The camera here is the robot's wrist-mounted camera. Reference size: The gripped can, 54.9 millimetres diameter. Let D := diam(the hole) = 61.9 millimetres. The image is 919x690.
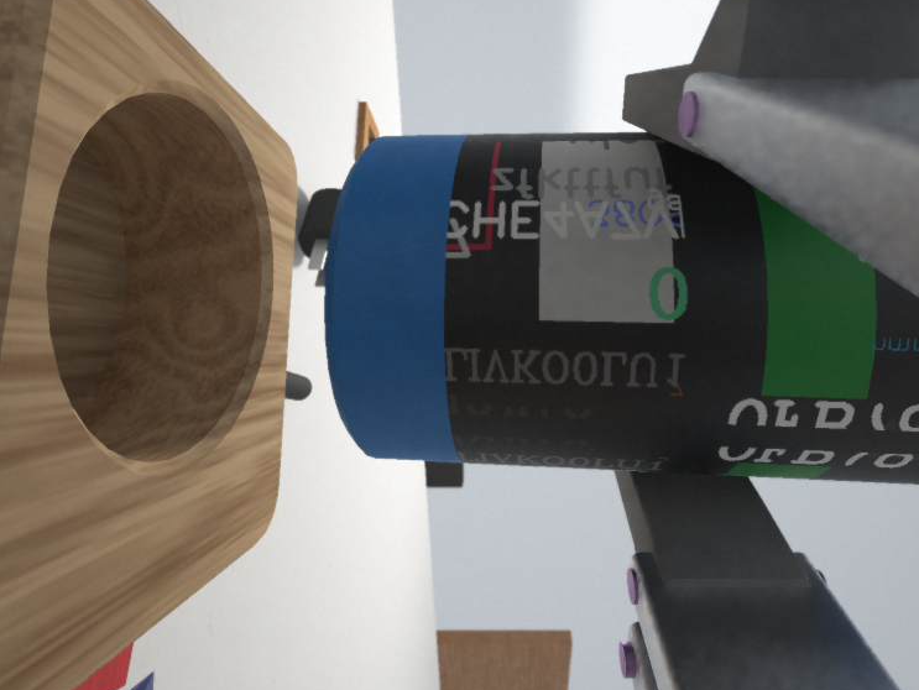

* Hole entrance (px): [198, 275]
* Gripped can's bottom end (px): [382, 294]
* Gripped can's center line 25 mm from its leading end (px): [523, 296]
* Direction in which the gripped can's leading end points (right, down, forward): [-0.99, -0.01, 0.10]
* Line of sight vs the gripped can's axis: 73 degrees
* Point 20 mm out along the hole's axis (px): [312, 275]
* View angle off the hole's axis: 62 degrees
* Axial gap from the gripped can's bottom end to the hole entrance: 0.0322 m
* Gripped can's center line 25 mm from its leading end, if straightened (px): [523, 294]
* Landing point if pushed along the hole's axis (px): [201, 294]
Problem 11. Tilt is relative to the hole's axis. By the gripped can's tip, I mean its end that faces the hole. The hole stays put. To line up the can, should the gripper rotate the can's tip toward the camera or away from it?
Rotate the tip 6° toward the camera.
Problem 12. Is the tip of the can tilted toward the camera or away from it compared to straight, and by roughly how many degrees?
Away from the camera, 6°
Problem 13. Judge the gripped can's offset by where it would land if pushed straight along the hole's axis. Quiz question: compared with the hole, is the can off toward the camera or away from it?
Away from it
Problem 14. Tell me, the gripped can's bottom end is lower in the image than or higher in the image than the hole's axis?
Lower
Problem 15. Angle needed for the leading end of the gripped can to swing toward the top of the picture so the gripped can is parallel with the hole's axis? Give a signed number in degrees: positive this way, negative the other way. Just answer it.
-1
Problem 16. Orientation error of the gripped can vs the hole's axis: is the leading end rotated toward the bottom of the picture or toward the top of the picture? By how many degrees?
1 degree up
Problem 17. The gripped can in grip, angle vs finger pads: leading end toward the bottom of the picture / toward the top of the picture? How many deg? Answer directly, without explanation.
1 degree down
